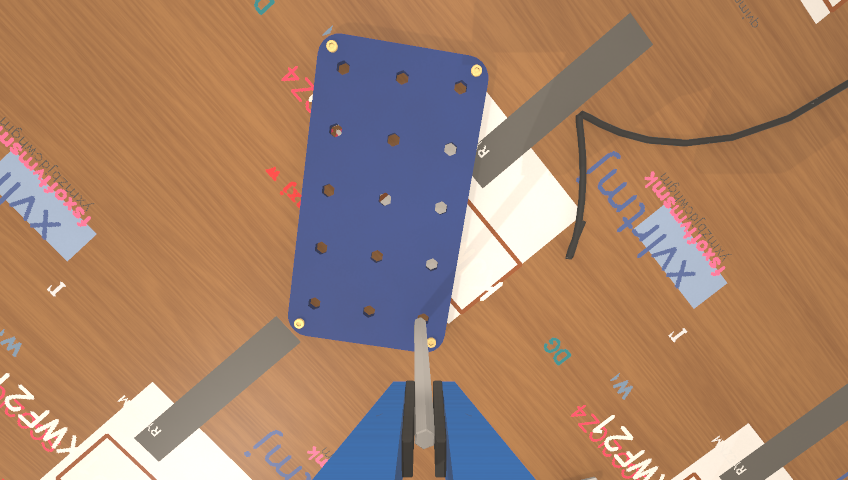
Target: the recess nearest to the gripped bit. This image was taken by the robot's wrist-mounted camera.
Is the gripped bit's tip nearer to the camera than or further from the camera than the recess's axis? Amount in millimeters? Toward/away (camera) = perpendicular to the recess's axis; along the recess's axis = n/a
0.4 mm further
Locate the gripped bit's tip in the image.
(419, 322)
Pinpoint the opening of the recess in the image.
(423, 319)
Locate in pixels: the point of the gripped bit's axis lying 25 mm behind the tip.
(420, 346)
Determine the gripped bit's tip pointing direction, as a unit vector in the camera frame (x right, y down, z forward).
[-0.03, -0.14, 0.99]
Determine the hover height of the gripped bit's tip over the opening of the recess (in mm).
3.1
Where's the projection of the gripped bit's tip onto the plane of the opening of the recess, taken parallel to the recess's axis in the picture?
(419, 320)
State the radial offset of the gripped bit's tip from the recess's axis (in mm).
1.4
